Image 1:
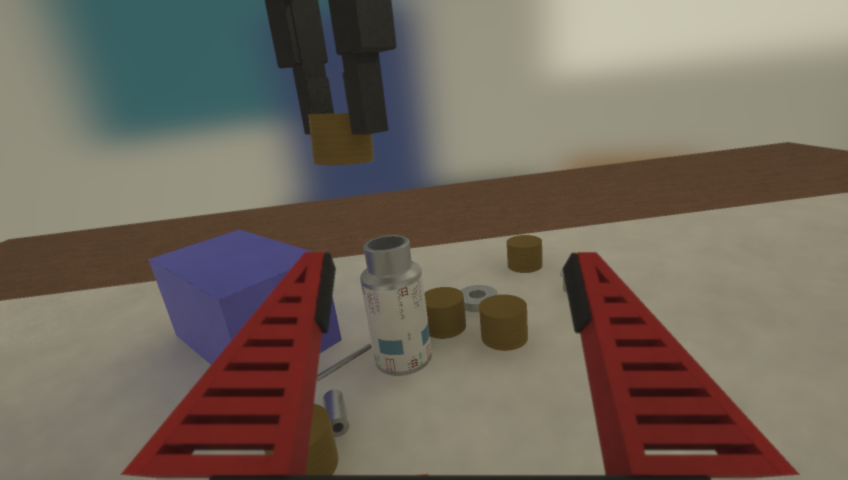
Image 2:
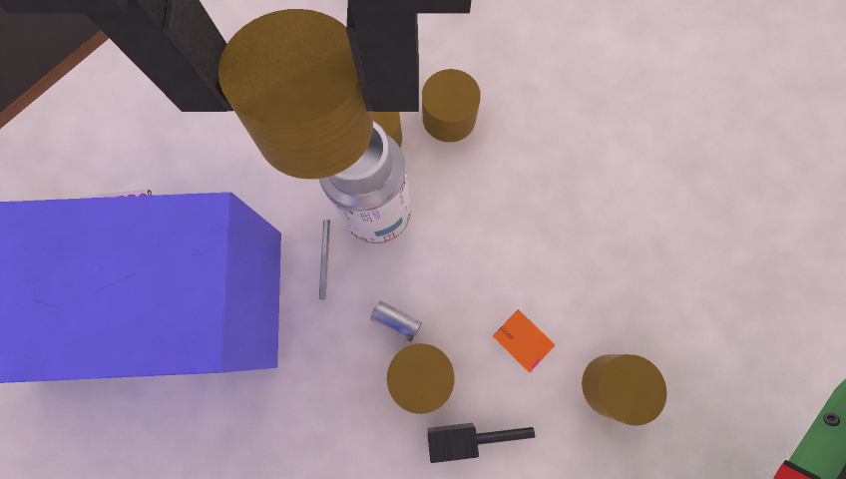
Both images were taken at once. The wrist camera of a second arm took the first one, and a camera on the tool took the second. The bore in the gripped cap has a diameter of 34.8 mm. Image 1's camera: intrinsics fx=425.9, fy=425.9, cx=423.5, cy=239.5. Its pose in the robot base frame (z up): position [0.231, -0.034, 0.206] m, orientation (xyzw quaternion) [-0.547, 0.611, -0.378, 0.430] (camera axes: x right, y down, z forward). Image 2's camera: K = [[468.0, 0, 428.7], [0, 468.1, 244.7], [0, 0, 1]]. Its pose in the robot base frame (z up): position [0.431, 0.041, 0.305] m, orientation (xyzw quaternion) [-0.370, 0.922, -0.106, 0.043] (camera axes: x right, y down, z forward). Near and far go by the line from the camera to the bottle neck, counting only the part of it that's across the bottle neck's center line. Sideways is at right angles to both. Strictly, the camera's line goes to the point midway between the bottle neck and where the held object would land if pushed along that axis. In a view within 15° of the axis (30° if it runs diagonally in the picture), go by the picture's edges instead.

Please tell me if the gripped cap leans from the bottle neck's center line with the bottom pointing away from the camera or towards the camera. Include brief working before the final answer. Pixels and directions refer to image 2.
Bottom at [315, 127]
20 mm back along its center line: [299, 88]
If it were straight, that would be at [298, 94]
The difference has a component of 5.7 px away from the camera
At about 3.1 px/mm, that's 5.7 / 3.1 = 1.8 mm
Its back end leans asin(1.8 / 20) = 5° that way, so its bottom points towards the camera
So: towards

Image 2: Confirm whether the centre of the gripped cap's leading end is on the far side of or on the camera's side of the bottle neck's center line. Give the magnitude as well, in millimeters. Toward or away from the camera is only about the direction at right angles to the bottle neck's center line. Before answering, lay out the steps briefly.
Image 2: bottom at [315, 127], bottle neck at [354, 147]
Image 1: bottom at [343, 161], bottle neck at [386, 242]
Let g be the gap along the axis, d the offset away from image 2's camera, and s the offset to the right in image 2
s ≈ -10.8 mm
In image 2 it looks 10.2 mm out along the axis: 0.44 g + 0.89 d + 0.05 s = 10.2
In image 1 it looks 55.9 mm out along the axis: 0.94 g + 0.3 d - 0.16 s = 55.9
Solving: g = 63.9 mm, d = -19.5 mm
So: camera's side, 19.5 mm

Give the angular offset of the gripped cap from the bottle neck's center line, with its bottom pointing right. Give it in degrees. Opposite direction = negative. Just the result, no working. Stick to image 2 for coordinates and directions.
-3

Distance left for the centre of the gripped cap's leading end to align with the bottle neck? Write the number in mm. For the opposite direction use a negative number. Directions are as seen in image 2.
-10.8
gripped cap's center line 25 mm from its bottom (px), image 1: [340, 121]
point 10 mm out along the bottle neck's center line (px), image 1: [384, 229]
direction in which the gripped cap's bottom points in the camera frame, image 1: [0.03, 0.96, 0.28]
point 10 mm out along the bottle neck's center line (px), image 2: [350, 138]
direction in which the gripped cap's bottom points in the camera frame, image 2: [-0.01, 0.33, 0.94]
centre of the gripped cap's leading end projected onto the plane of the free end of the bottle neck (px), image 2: [347, 192]
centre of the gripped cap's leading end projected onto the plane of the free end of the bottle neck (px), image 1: [360, 252]

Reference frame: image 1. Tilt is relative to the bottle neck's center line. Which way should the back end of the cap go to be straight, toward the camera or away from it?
Toward the camera, by 3°.

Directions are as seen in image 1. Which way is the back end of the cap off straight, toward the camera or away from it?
Away from the camera, by 3°.
